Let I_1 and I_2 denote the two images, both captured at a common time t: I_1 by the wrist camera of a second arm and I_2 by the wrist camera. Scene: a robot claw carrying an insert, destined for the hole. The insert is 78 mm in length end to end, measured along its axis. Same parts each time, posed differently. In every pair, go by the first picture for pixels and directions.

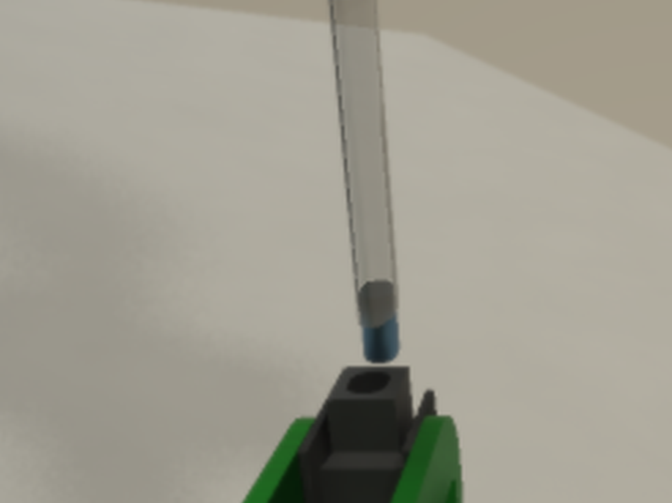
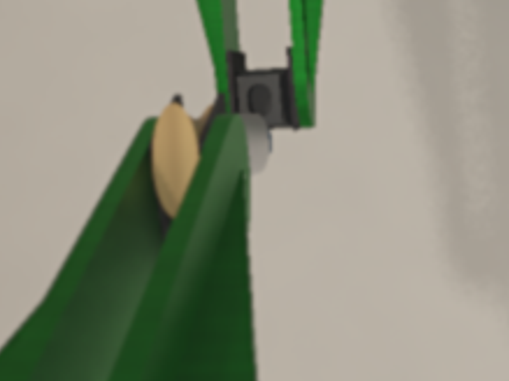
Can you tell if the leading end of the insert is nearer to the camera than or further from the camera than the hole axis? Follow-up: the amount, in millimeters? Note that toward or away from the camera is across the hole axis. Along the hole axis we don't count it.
Further, 8.6 mm
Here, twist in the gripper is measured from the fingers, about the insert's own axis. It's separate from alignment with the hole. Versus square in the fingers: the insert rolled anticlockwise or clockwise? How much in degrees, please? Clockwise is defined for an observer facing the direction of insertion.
Anticlockwise, 1.2 degrees
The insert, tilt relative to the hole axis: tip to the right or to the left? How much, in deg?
Left, 1.3 degrees
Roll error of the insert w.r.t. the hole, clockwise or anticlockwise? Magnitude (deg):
Clockwise, 1.3 degrees
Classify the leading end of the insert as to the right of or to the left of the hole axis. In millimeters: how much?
Right, 2.2 mm
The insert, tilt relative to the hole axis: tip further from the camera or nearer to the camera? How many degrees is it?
Further, 2.1 degrees
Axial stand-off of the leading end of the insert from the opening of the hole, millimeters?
0.3 mm

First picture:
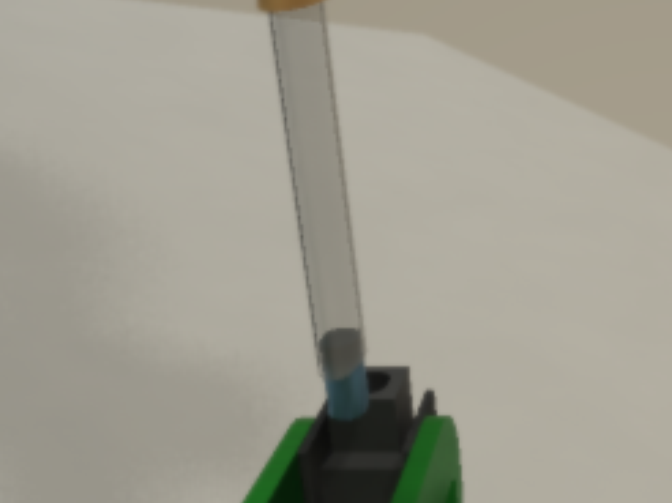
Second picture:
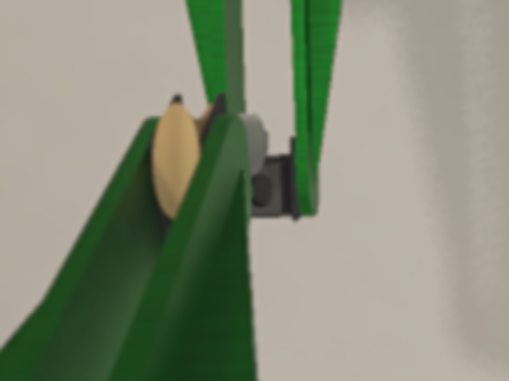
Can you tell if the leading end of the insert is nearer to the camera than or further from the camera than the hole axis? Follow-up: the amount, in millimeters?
Nearer, 10.0 mm
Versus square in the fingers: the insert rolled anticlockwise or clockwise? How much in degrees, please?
Clockwise, 1.7 degrees
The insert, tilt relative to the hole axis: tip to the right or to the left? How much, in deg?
Right, 0.6 degrees
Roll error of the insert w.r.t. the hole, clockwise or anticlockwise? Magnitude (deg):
Clockwise, 2.1 degrees
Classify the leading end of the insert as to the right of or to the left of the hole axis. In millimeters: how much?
Left, 2.7 mm
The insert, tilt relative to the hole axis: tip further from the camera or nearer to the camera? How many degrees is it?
Nearer, 0.2 degrees
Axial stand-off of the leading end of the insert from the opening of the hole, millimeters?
1.0 mm

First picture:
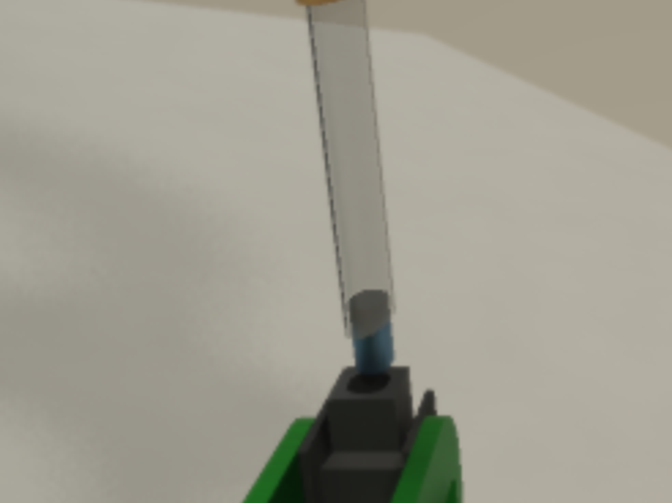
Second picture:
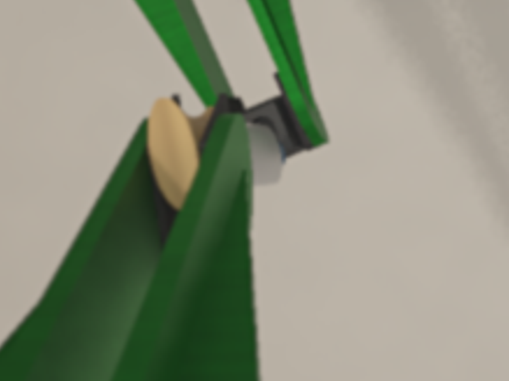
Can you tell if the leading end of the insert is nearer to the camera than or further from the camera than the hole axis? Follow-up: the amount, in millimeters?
Further, 5.1 mm
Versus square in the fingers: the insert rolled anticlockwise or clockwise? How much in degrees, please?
Anticlockwise, 10.9 degrees
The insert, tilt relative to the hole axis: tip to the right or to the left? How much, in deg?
Left, 0.1 degrees
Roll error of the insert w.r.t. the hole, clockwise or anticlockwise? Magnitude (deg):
Clockwise, 10.8 degrees
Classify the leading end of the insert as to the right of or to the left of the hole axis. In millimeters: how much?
Right, 1.1 mm
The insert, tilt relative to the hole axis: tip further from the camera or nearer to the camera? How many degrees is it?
Further, 3.6 degrees
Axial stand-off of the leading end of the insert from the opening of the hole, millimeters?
0.3 mm

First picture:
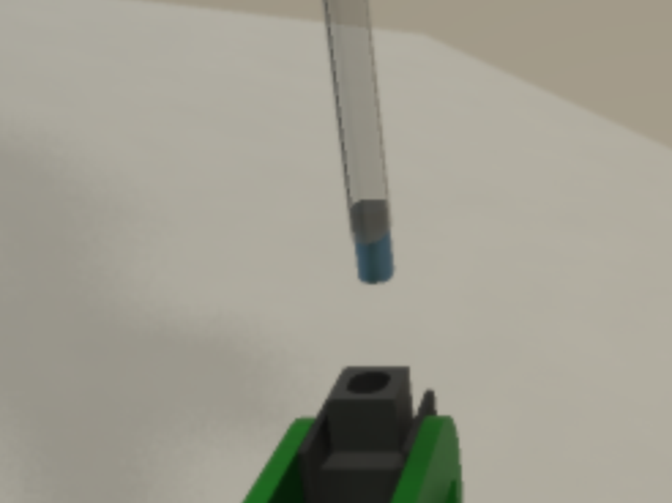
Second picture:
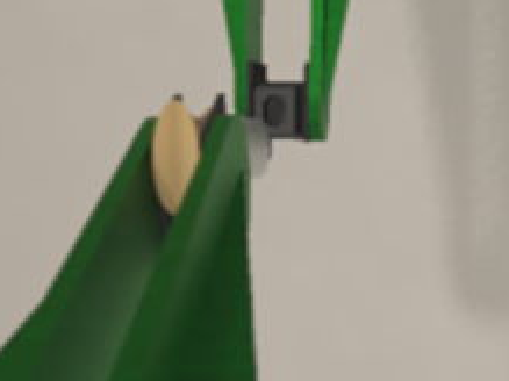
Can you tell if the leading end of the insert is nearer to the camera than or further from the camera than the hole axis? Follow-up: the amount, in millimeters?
Further, 7.5 mm
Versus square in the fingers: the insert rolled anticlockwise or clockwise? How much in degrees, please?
0.0 degrees
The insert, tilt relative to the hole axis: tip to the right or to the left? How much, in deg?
Right, 0.3 degrees
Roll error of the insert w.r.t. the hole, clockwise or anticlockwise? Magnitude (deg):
Anticlockwise, 2.5 degrees
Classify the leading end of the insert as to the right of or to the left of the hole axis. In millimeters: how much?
Right, 2.5 mm
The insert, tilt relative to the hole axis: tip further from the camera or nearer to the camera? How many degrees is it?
Further, 1.2 degrees
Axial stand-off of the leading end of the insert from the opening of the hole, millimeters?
11.9 mm

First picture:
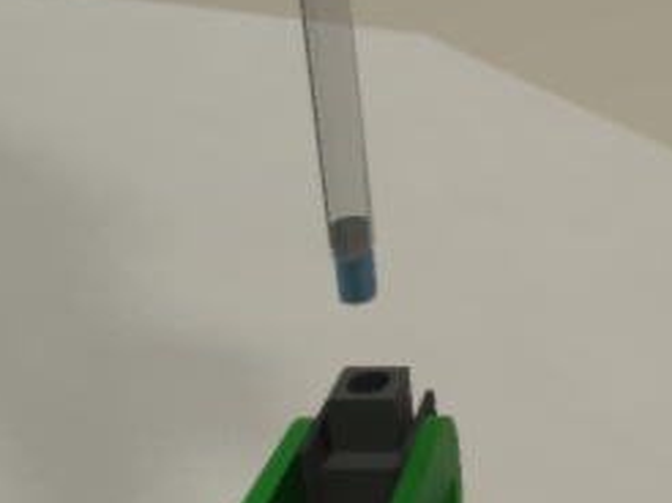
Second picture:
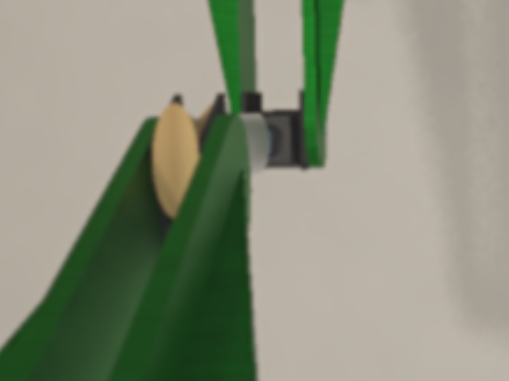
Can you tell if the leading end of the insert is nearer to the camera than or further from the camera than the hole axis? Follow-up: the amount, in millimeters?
0.0 mm
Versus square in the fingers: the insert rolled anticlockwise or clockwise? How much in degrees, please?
0.0 degrees
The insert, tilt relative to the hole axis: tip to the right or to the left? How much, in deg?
0.0 degrees
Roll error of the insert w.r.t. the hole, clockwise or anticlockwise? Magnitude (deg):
0.0 degrees
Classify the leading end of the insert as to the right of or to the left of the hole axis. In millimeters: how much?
0.0 mm
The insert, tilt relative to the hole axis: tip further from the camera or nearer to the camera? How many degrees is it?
0.0 degrees
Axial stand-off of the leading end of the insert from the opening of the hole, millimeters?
11.9 mm

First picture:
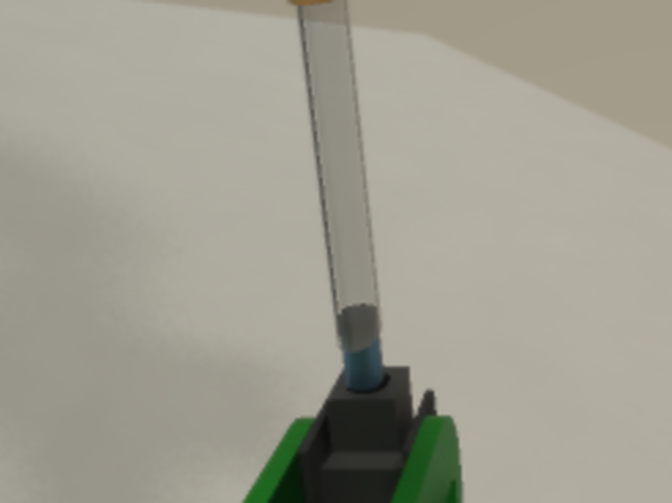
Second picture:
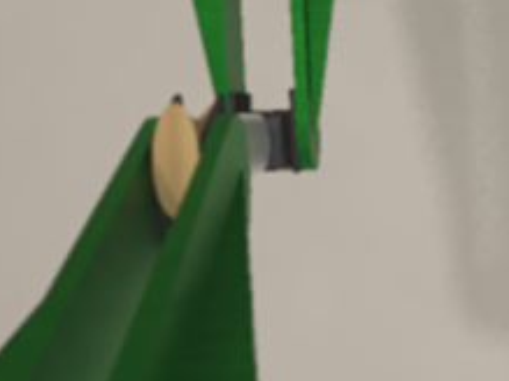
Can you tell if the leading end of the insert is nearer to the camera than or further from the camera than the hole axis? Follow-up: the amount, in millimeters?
Further, 0.1 mm
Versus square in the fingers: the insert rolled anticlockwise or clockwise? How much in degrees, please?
0.0 degrees
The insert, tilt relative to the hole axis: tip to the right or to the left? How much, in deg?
0.0 degrees
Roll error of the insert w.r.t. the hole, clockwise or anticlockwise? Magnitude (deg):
Clockwise, 1.4 degrees
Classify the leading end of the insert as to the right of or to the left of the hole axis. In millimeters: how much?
Left, 0.4 mm
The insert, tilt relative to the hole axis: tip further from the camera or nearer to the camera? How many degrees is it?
0.0 degrees
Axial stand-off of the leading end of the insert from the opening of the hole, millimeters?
0.1 mm
